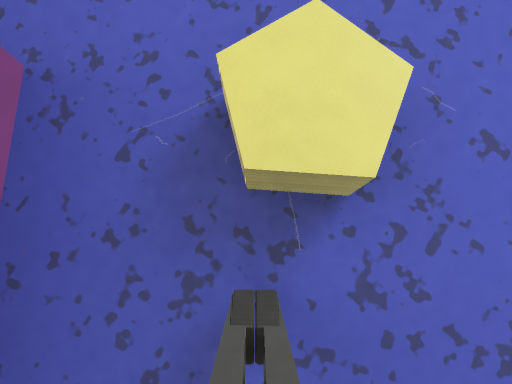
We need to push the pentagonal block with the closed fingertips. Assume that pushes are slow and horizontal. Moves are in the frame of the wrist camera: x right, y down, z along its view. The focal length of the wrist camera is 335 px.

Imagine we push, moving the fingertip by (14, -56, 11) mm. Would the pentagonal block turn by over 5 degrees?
No.

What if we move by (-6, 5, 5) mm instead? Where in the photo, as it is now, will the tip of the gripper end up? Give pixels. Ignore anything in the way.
(238, 312)

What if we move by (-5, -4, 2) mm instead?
(240, 293)
